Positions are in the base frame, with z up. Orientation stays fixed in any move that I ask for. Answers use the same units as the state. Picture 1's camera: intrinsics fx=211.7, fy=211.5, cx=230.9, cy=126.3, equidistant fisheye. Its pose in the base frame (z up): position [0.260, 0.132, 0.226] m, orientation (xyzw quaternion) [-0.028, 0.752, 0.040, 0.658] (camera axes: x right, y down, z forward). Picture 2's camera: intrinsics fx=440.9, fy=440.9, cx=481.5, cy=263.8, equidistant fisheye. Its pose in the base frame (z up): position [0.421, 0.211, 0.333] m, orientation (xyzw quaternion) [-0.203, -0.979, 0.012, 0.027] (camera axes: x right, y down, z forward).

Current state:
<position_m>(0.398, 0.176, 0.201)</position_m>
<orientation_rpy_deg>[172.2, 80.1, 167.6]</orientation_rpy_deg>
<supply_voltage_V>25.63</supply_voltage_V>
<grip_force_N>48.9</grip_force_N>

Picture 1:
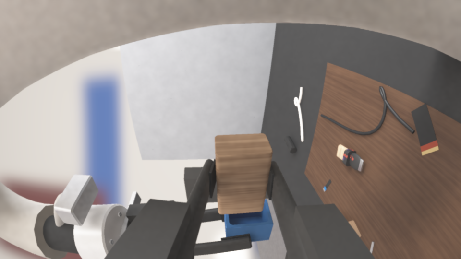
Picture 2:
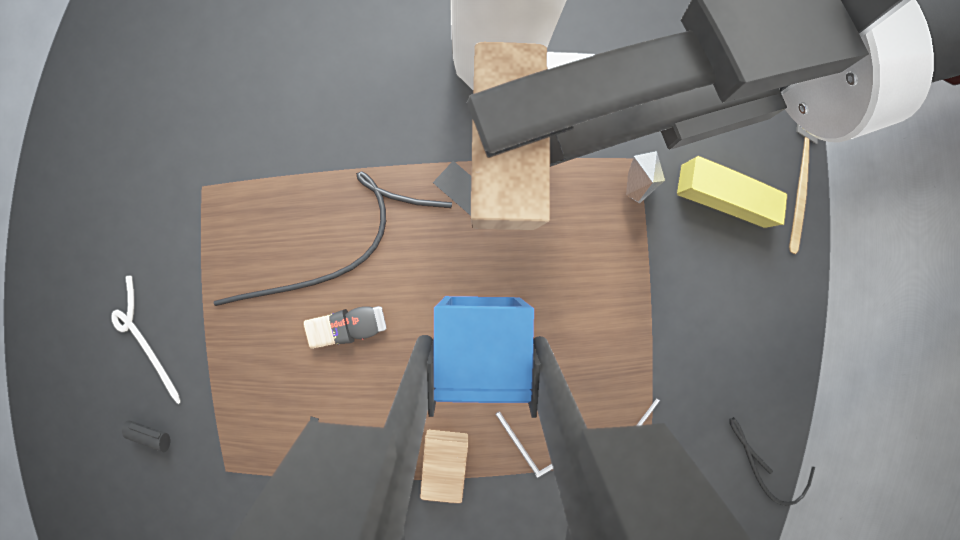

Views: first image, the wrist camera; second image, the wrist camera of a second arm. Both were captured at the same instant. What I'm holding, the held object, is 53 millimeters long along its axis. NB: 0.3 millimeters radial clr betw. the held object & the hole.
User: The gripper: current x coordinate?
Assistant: 0.398
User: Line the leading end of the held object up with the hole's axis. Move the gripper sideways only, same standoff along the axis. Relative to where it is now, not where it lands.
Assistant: (0.006, -0.003, -0.009)
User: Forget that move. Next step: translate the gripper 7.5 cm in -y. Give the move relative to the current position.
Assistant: (0.000, -0.075, 0.000)
